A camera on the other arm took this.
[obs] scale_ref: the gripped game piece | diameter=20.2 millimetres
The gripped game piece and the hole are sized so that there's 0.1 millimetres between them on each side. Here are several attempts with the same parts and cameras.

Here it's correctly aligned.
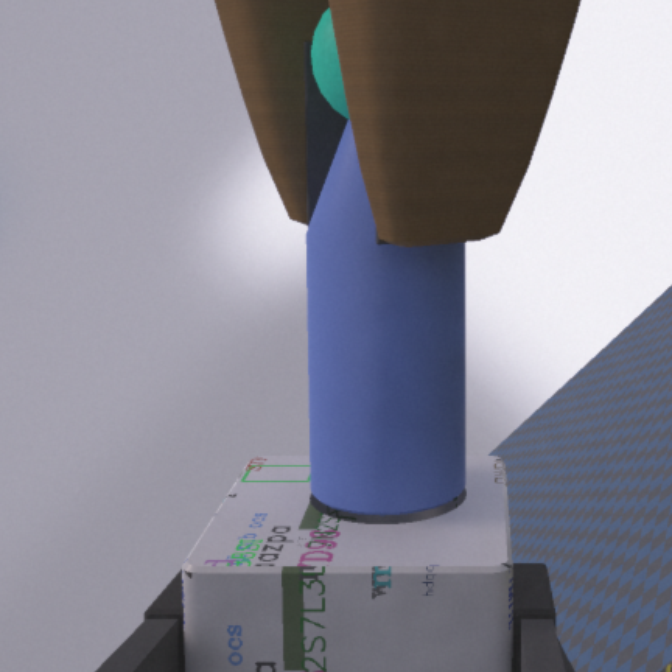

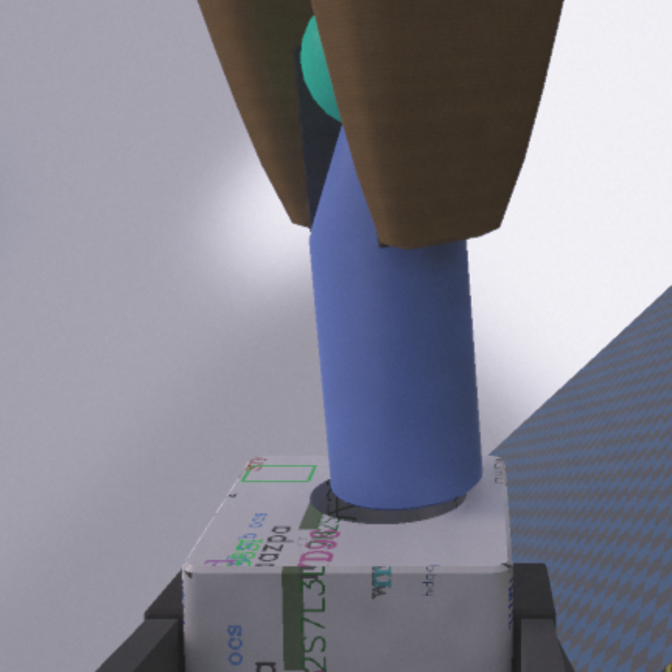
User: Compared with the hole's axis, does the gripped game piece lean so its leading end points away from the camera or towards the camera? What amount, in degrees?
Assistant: 2° away

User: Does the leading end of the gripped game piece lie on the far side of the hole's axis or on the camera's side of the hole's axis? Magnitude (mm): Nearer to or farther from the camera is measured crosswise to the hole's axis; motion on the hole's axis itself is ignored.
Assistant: 2.5 mm to the far side
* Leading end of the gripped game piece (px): (407, 480)
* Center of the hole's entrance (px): (388, 494)
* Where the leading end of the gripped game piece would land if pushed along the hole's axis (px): (407, 486)
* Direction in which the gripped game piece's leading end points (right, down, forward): [0.07, 0.99, 0.15]

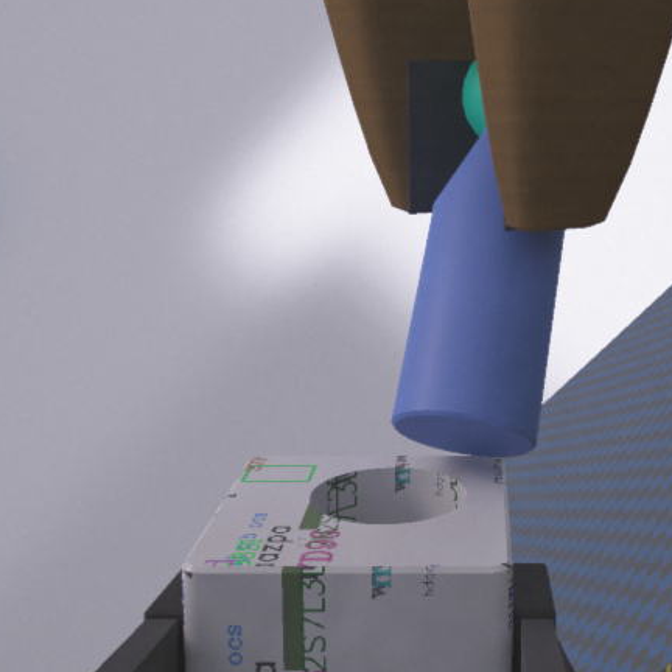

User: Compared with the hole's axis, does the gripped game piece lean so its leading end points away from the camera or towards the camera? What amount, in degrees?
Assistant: 32° towards

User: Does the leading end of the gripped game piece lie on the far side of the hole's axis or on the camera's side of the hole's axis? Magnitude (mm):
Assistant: 6.5 mm to the far side
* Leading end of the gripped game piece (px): (463, 437)
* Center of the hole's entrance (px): (388, 494)
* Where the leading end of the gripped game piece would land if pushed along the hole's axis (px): (463, 475)
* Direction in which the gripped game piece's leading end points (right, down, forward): [-0.15, 0.89, -0.43]

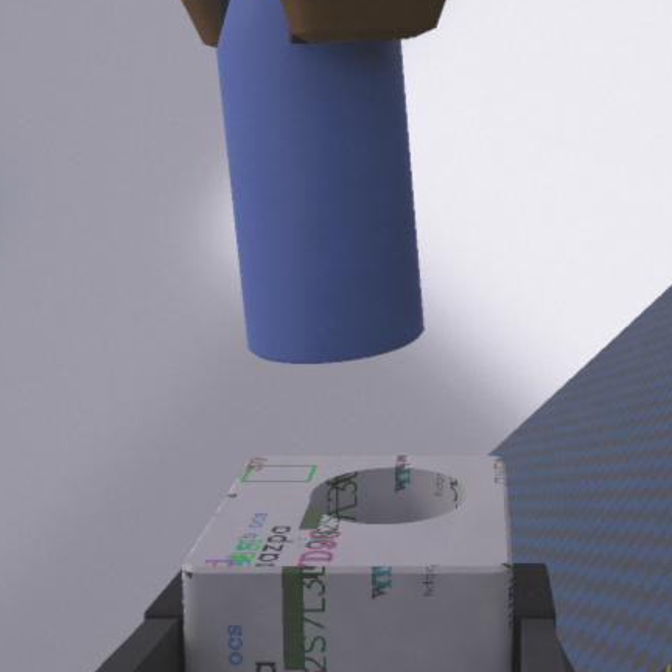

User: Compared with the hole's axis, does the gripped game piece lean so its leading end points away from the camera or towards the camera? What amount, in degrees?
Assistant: 2° away

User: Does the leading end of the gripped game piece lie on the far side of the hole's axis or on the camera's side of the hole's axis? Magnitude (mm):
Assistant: 13.9 mm to the camera's side
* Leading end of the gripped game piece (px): (337, 339)
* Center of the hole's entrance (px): (388, 494)
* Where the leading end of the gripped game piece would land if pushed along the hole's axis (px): (340, 538)
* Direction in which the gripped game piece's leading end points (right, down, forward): [0.07, 0.99, 0.16]

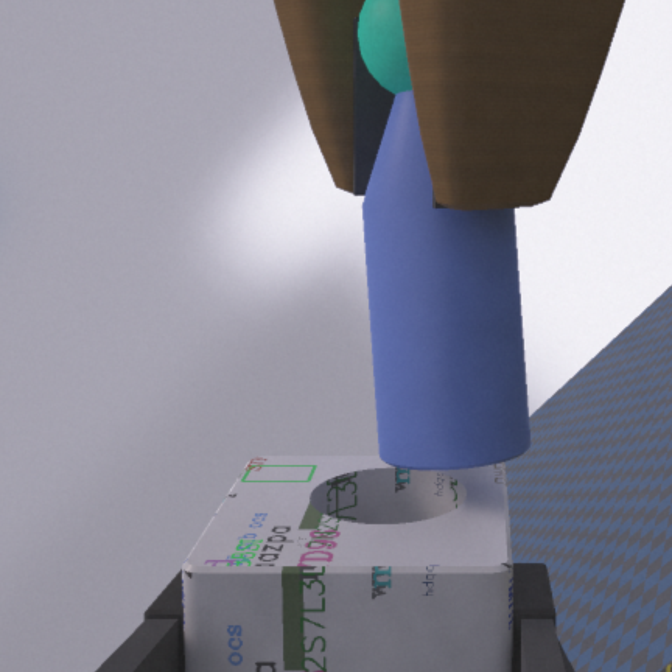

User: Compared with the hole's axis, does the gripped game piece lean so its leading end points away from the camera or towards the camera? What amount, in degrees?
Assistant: 6° towards

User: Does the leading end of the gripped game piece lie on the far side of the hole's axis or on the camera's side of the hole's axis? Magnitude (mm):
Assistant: 2.3 mm to the far side
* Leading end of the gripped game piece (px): (455, 452)
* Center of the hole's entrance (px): (388, 494)
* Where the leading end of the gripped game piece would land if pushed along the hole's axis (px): (455, 486)
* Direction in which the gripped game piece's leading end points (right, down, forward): [0.07, 1.00, 0.01]
